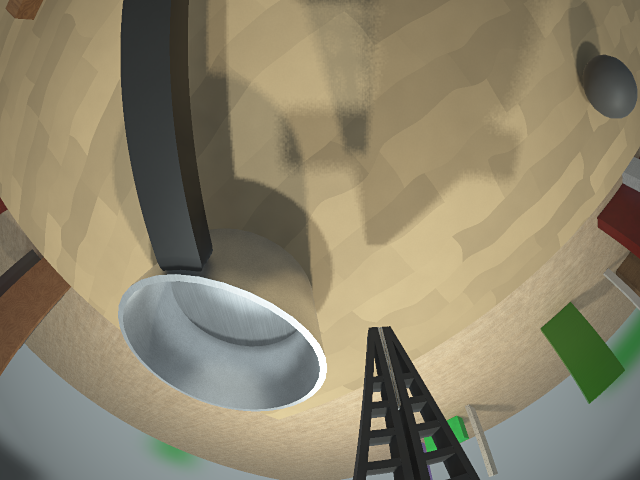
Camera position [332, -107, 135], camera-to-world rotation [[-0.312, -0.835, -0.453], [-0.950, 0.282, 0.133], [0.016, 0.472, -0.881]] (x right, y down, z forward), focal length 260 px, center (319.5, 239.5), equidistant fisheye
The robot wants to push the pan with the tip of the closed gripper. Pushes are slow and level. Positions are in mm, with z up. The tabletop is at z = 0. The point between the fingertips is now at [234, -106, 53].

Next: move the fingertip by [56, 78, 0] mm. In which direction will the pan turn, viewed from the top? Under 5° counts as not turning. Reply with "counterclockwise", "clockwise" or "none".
counterclockwise

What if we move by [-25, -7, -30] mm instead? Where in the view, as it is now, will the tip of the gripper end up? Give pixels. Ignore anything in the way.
[386, 316]

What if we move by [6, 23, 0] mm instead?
[329, 334]
